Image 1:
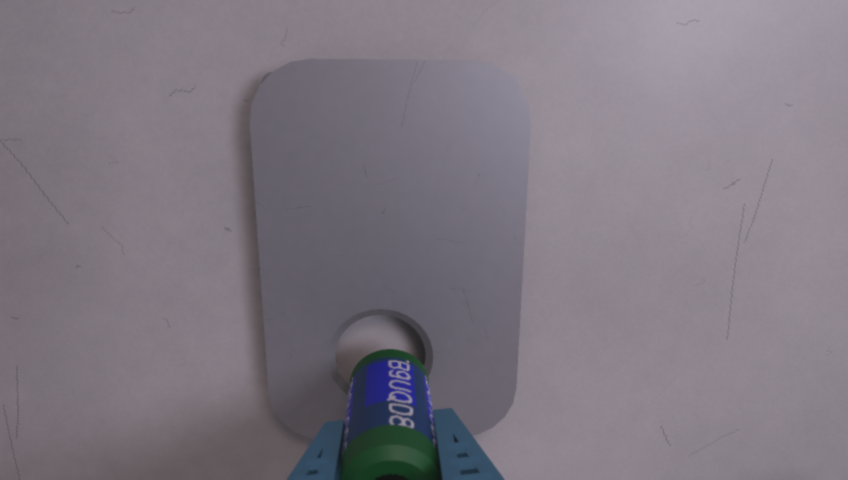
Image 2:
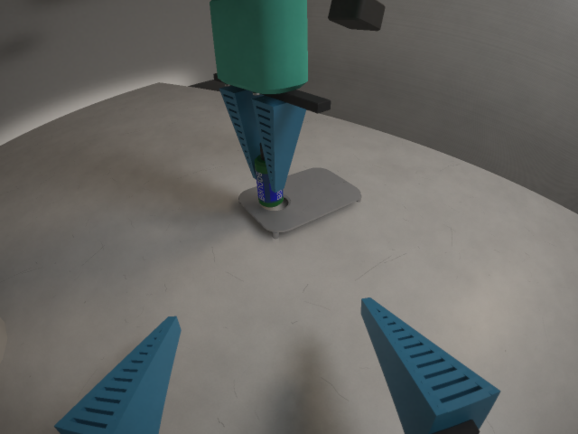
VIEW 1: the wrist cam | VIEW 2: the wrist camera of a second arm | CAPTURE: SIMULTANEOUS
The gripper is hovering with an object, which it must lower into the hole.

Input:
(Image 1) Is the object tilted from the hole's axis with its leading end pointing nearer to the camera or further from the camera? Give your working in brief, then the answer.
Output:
Leading end at (389,379)
30 mm back along its center line: (390,456)
If it were straight, that would be at (387,449)
The difference has a component of 7.2 px further from the camera
At about 4.06 px/mm, that's 7.2 / 4.06 = 1.8 mm
Its tail end leans asin(1.8 / 30) = 3° that way, so its leading end points nearer to the camera
Final answer: Nearer
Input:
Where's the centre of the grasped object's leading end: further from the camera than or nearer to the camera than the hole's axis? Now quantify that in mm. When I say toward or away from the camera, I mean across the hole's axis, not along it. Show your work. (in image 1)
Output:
Image 1: leading end at (389,379), hole at (380,358)
Image 2: leading end at (271,201), hole at (274,201)
Let g be the gap along the axis, d the offset away from image 1's camera, and s the offset to the right in image 1
s ≈ 2.5 mm
In image 1 it looks 5.4 mm out along the axis: 0.45 g + 0.89 d - 0.02 s = 5.4
In image 2 it looks 0.2 mm out along the axis: 0.83 g - 0.27 d - 0.49 s = 0.2
Solving: g = 3.2 mm, d = 4.5 mm
Final answer: Further, 4.5 mm
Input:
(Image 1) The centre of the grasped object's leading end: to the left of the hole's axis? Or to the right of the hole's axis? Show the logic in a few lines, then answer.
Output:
Leading end at (389,379), hole at (380,358)
Gap along the axis ≈ 3.3 mm
Pushed straight in, it lands at (389,373)
Its miss has a component of 9.4 px to the right
Scale that way ≈ 3.74 px/mm
Offset = 9.4 / 3.74 = 2.5 mm
Final answer: Right
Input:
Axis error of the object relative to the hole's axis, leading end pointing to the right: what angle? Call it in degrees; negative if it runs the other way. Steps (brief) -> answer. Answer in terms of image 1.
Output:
Leading end at (389,379)
30 mm back along its center line: (390,456)
If it were straight, that would be at (387,449)
The difference has a component of 3.1 px to the right
At about 4.68 px/mm, that's 3.1 / 4.68 = 0.7 mm
Its tail end leans asin(0.7 / 30) = 1° that way, so its leading end points to the left
Final answer: -1
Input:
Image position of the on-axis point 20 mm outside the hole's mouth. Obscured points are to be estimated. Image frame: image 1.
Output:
(378,397)
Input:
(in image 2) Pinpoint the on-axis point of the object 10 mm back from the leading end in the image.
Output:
(270,191)
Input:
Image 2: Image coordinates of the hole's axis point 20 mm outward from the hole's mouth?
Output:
(273,181)
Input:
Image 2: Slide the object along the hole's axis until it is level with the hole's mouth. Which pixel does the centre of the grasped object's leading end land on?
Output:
(271,204)
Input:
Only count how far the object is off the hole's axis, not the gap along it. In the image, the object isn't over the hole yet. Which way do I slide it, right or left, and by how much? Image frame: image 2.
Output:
Right, 2.7 mm
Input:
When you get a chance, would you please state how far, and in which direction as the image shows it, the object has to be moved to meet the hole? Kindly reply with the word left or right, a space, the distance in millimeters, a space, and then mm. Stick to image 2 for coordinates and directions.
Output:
right 2.7 mm
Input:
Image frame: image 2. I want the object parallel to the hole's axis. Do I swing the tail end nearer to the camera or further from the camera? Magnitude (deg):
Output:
Further, 3 deg
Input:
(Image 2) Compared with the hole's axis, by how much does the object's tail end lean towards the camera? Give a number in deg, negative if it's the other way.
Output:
3
